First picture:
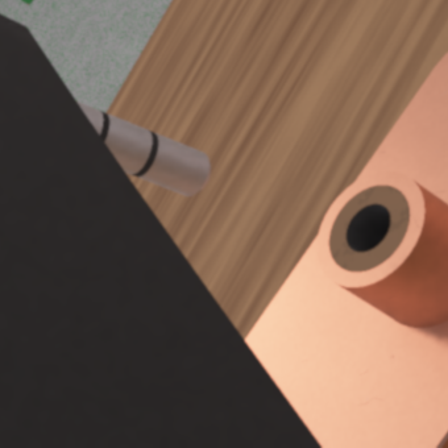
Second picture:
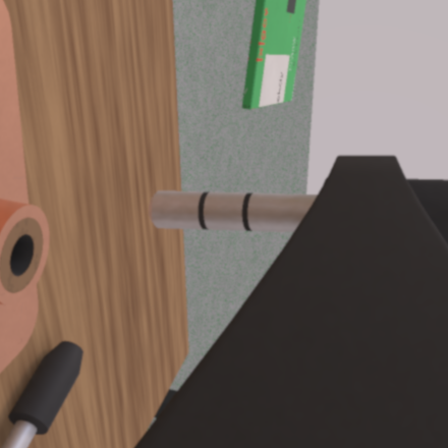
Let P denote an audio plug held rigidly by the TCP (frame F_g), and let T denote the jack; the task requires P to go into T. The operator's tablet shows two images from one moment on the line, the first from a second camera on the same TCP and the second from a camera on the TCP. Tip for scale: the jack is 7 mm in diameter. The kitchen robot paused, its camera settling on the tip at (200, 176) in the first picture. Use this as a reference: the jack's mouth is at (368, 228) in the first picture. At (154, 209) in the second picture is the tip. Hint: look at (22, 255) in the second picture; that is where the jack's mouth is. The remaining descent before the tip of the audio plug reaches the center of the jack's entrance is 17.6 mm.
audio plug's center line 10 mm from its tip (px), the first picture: (138, 151)
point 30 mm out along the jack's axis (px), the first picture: (198, 116)
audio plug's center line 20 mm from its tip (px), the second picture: (268, 212)
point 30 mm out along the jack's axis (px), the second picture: (198, 291)
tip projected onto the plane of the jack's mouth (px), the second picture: (56, 190)
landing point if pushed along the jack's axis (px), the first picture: (291, 234)
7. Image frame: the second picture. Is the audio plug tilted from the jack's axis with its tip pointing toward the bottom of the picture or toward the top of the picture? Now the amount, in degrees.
9° down
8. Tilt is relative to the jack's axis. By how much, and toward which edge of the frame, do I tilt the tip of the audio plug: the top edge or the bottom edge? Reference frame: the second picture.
9° toward the top edge
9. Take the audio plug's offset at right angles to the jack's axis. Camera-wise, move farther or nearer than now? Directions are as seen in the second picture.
Nearer
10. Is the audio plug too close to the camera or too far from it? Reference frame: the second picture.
Too far
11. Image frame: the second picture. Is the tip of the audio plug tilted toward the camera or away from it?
away
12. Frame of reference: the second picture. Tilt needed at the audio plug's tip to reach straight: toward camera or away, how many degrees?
Toward, 4°
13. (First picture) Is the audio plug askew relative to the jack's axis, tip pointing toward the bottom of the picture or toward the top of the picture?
up
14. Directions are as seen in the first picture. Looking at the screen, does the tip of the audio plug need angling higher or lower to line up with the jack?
Lower
